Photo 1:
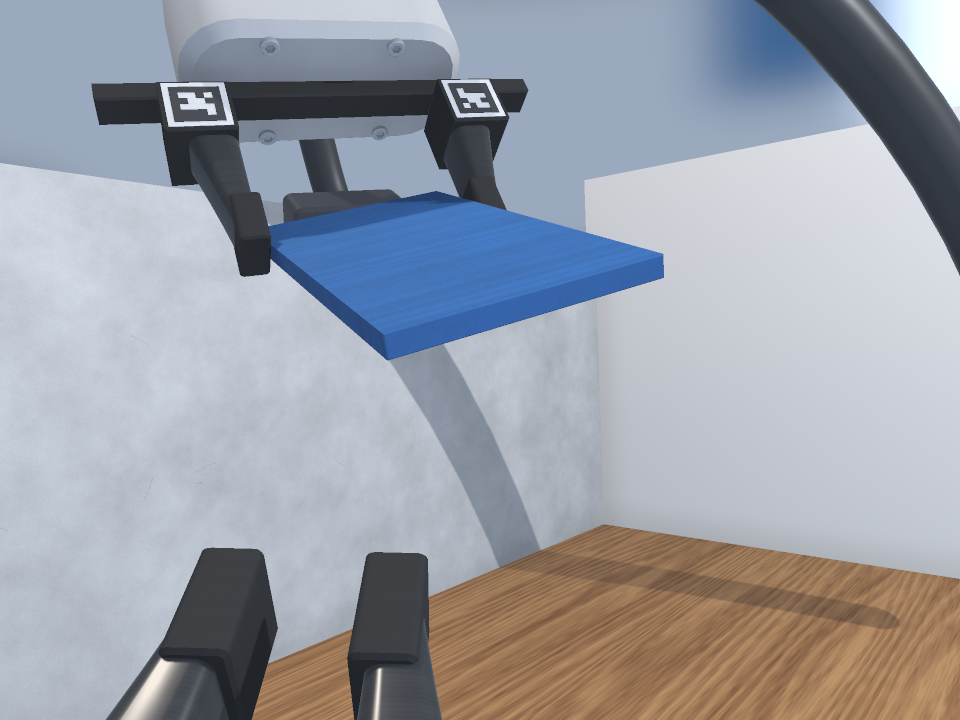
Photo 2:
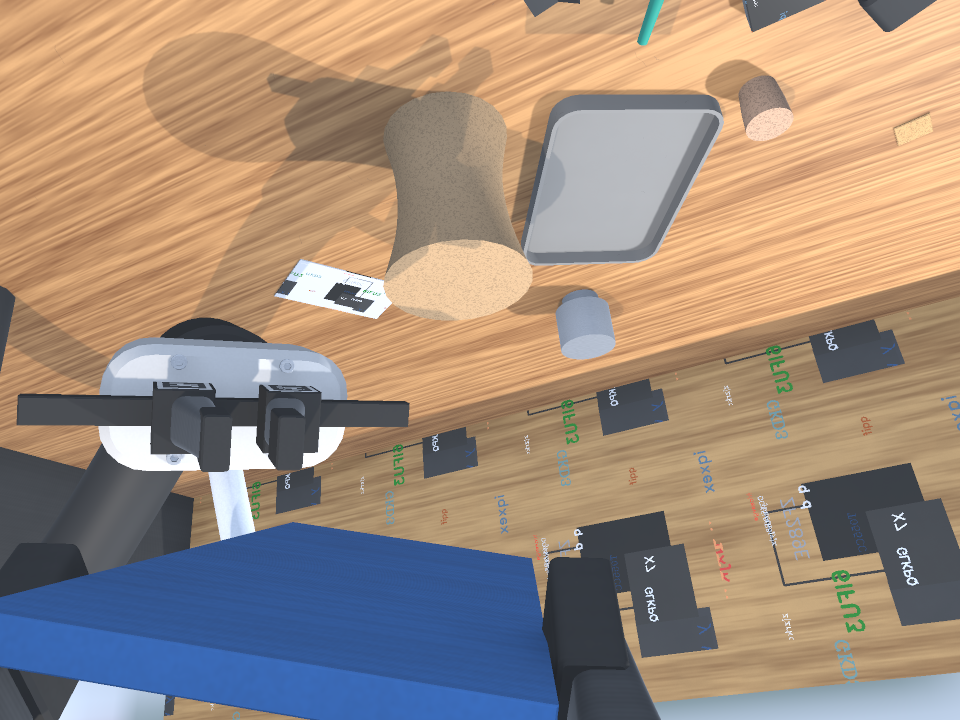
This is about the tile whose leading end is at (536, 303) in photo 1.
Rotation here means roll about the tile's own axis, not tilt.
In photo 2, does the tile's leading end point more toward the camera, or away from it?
Away
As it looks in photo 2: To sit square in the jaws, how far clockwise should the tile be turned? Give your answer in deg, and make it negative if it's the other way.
-7
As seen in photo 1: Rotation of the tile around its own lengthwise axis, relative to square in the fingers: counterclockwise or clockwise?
Counterclockwise
